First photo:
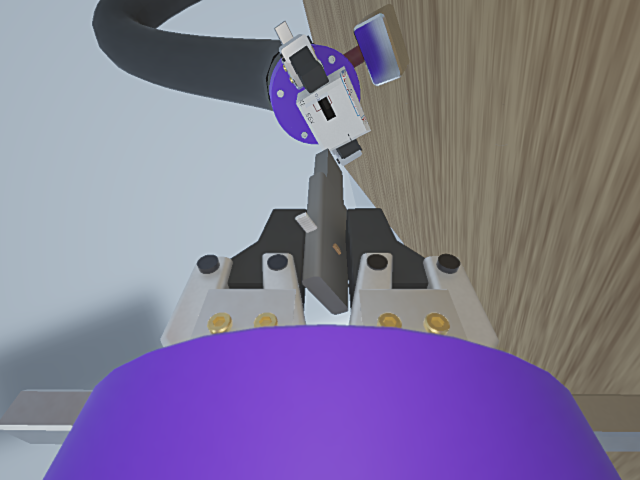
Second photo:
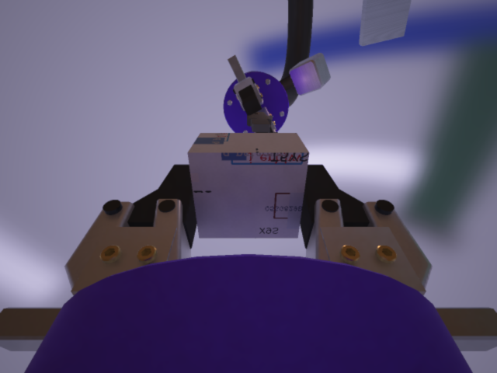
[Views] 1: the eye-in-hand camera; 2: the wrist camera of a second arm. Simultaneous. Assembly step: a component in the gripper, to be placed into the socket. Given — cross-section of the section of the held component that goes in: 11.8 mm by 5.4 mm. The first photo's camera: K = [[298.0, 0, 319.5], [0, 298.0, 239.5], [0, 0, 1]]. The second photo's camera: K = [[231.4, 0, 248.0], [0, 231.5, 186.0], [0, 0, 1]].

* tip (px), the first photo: (329, 163)
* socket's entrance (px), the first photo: (327, 109)
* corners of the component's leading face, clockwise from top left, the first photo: (316, 154), (328, 148), (341, 171), (330, 176)
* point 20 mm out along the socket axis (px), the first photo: (327, 121)
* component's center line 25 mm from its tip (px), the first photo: (328, 202)
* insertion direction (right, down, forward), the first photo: [-0.01, -0.65, 0.76]
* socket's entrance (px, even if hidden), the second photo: (265, 173)
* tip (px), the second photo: (261, 128)
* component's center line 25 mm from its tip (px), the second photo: (258, 121)
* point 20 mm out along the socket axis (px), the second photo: (263, 155)
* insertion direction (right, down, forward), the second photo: [0.00, 0.48, -0.88]
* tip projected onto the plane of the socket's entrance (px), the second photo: (269, 173)
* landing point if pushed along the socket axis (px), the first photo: (325, 106)
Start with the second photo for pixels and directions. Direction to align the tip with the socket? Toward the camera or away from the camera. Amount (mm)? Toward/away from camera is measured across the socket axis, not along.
toward, 0.4 mm
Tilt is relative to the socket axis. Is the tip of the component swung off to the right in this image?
Yes.
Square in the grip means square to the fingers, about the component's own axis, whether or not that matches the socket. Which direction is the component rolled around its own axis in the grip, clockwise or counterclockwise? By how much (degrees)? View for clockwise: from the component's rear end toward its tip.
counterclockwise, 29°
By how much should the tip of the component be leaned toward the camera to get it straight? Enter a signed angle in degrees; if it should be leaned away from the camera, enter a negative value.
-3°
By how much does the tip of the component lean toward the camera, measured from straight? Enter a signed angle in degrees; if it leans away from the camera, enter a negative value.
3°
